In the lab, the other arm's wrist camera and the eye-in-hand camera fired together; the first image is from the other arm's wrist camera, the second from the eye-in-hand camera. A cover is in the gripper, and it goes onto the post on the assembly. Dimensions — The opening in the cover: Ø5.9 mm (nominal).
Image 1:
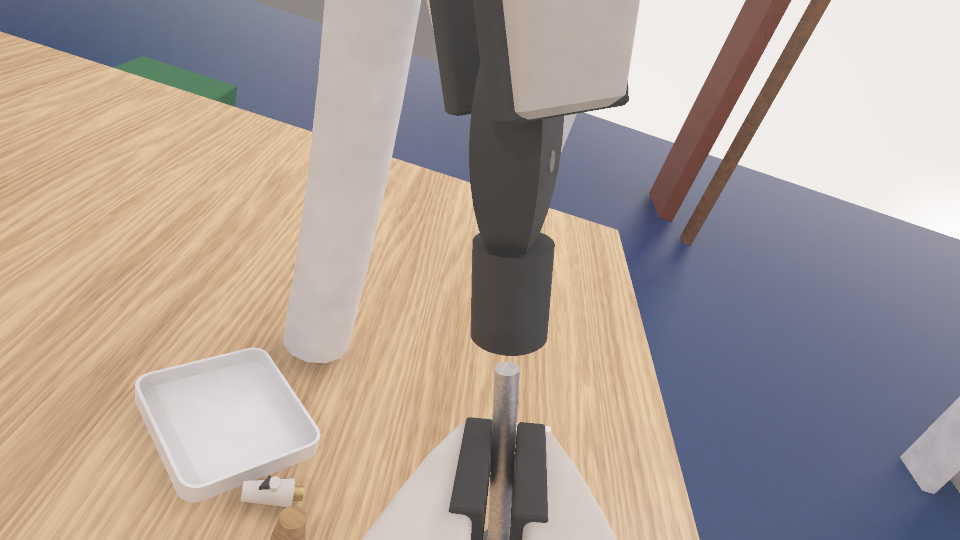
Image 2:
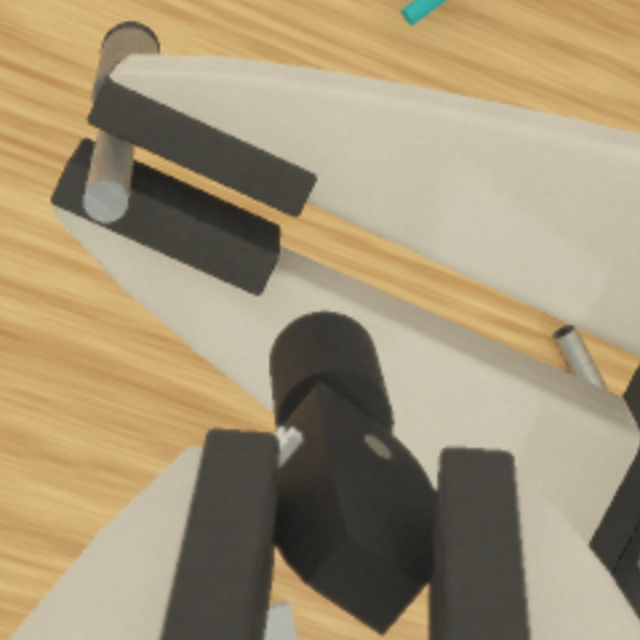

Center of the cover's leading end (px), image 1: [508, 336]
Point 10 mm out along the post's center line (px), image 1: [509, 329]
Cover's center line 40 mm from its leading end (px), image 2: [356, 540]
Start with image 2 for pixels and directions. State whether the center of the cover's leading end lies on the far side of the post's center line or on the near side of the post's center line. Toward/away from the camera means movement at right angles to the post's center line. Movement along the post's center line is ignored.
Far side
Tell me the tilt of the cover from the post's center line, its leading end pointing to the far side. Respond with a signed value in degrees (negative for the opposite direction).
0
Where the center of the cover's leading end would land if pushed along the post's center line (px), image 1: [502, 456]
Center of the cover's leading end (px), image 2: [323, 361]
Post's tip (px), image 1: [507, 368]
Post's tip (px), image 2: [105, 201]
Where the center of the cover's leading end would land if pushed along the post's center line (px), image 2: [307, 281]
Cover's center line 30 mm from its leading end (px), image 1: [517, 154]
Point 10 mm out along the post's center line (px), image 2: [101, 227]
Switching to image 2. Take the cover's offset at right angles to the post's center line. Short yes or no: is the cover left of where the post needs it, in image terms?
No
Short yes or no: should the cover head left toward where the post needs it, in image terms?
Yes
